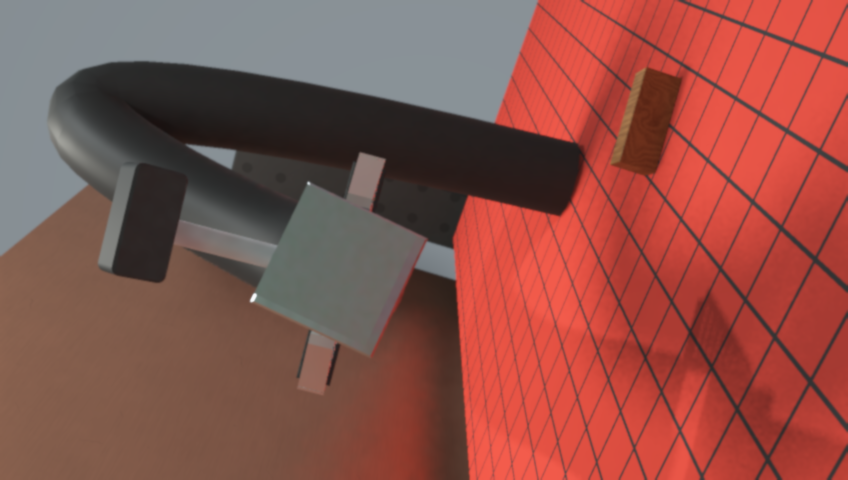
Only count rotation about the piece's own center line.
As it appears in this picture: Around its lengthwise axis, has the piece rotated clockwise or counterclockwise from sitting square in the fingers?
clockwise
